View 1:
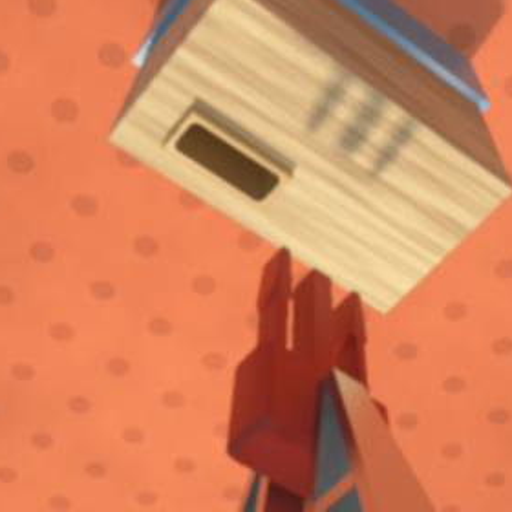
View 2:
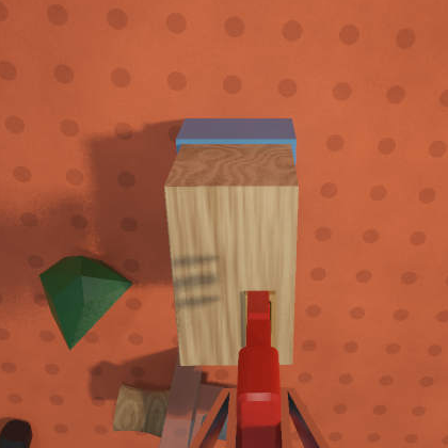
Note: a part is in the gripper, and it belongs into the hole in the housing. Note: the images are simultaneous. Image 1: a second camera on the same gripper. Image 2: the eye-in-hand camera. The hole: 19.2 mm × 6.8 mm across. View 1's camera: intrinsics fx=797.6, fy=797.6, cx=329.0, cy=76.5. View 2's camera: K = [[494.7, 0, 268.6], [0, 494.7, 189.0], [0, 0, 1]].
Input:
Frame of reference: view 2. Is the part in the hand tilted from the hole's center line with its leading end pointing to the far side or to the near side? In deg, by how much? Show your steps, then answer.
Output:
Leading end at x=258, y=316
30 mm back along its center line: x=258, y=412
If it were straight, that would be at x=258, y=412
The difference has a component of 0.0 px to the near side
At about 3.55 px/mm, that's 0.0 / 3.55 = 0.0 mm
Its tail end leans asin(0.0 / 30) = 0° that way
So: 0°

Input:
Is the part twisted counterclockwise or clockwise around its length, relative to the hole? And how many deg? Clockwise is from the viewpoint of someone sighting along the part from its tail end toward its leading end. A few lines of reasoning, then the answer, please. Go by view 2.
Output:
Across its leading end, its midline runs from x=247, y=316 to x=268, y=315
Matched to the hole, that would run from x=247, y=316 to x=268, y=315
So it's rolled about 0°
So: 0°

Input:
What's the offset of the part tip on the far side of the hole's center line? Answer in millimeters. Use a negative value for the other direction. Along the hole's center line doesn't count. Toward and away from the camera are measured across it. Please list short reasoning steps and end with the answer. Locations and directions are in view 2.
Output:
View 2: leading end at x=258, y=316, hole at x=260, y=324
View 1: leading end at x=312, y=281, hole at x=227, y=163
Let g be the gap along the axis, d the offset away from view 2's camera, and s the offset to the right in view 2
s ≈ -0.5 mm
In view 2 it looks -2.2 mm out along the axis: 0.64 g + 0.77 d = -2.2
In view 1 it looks 16.2 mm out along the axis: 0.52 g - 0.38 d + 0.76 s = 16.2
Solving: g = 18.5 mm, d = -18.3 mm
So: -18.3
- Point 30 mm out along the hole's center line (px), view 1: x=207, y=273
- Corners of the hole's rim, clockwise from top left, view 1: x=193, y=119, x=283, y=178, x=260, y=204, x=171, y=147
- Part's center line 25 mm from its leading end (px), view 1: x=312, y=405
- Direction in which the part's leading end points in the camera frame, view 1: [-0.02, -0.42, 0.91]
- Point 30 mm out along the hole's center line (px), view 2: x=260, y=404
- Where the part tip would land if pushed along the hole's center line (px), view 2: x=258, y=275
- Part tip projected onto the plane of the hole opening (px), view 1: x=312, y=215

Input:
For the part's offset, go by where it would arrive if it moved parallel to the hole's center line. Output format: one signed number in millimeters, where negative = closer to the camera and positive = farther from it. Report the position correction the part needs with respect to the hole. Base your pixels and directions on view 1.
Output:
-9.5

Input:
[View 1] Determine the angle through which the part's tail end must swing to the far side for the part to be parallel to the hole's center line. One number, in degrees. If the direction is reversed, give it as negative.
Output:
0
